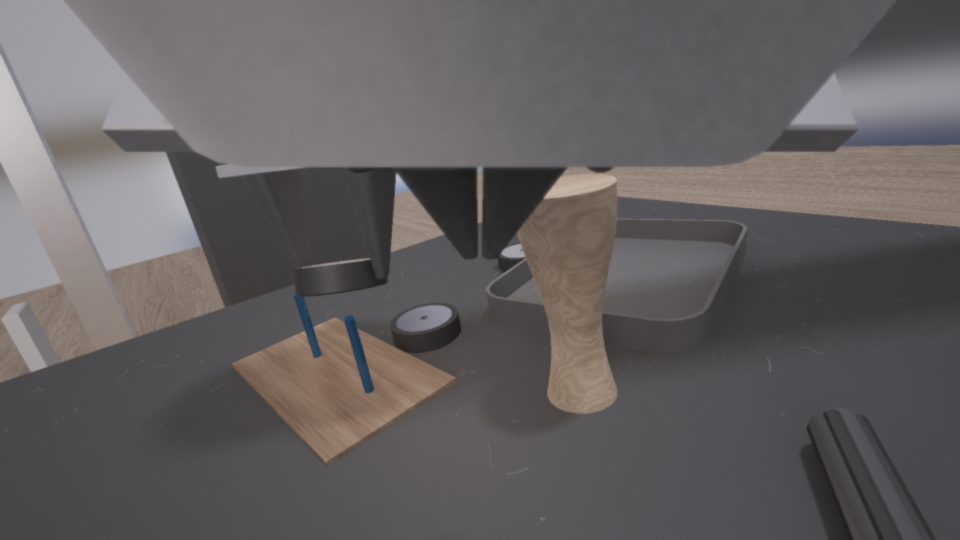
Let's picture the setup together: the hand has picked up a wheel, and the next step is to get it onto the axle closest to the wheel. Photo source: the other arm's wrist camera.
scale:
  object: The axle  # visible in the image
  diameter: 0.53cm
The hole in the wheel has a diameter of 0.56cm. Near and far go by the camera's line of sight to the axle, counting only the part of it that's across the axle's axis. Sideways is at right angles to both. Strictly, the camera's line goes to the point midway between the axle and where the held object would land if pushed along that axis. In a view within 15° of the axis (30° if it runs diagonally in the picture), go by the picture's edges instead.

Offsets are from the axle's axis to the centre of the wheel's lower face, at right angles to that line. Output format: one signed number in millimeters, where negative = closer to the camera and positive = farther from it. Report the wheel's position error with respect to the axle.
3

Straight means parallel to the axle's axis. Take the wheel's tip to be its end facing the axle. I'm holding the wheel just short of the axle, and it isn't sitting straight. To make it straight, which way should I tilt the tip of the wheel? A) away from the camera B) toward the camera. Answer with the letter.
A

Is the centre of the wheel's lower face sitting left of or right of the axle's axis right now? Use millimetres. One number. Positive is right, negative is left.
+1

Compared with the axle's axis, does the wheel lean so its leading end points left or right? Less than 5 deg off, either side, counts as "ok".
Left
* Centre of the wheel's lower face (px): (343, 288)
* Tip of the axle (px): (348, 317)
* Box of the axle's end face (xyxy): [343, 315, 354, 319]
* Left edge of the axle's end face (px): (343, 318)
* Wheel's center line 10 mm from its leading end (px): (340, 268)
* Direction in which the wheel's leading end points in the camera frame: [0.12, 0.99, 0.08]
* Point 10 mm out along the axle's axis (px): (343, 299)
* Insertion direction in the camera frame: [0.16, 0.93, 0.34]
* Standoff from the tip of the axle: 14 mm
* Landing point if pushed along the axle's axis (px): (351, 314)
